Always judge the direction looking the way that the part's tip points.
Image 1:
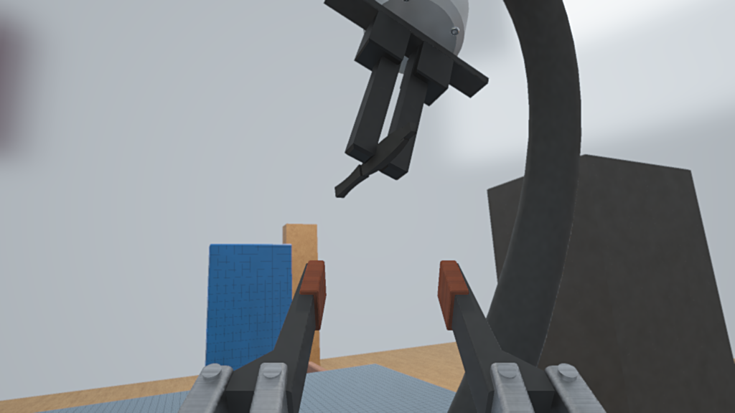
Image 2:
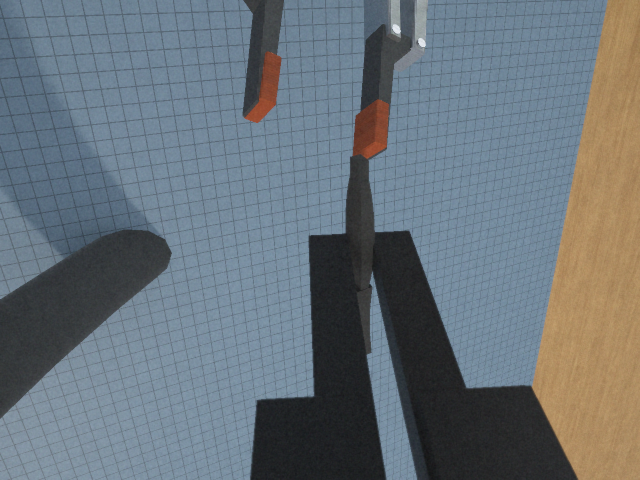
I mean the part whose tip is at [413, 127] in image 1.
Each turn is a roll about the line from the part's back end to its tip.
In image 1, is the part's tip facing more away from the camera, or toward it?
toward
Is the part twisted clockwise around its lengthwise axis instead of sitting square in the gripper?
yes
